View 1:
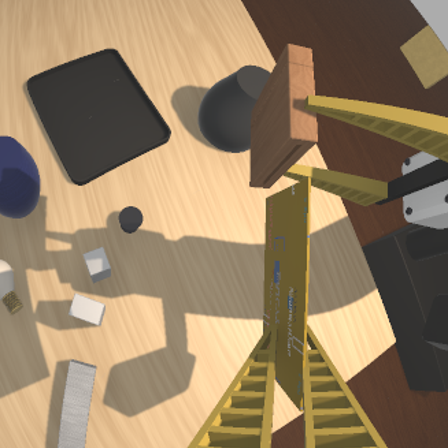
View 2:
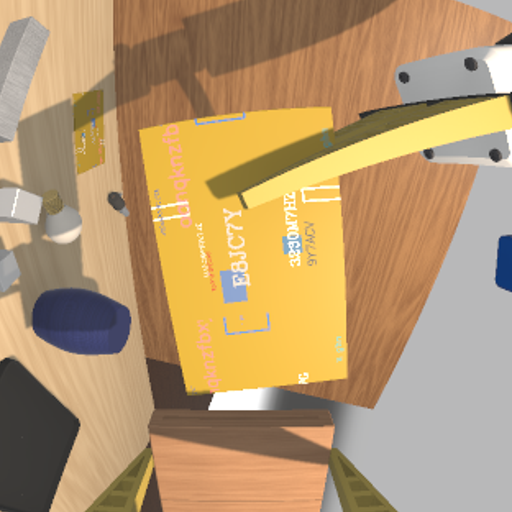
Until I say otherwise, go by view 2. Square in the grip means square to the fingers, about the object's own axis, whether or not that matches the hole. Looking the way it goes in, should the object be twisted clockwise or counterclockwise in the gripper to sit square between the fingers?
It should be twisted counterclockwise in the gripper.

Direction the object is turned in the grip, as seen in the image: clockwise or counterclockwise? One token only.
clockwise

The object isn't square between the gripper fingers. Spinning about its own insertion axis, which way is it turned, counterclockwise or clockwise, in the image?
clockwise

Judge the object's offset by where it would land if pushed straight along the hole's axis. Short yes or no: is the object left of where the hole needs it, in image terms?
No

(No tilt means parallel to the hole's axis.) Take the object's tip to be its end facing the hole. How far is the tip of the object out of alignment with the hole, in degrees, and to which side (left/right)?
7 degrees, right

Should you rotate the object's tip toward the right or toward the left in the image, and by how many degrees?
Toward the left, 7°

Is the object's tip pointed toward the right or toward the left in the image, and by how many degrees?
Toward the right, 7°
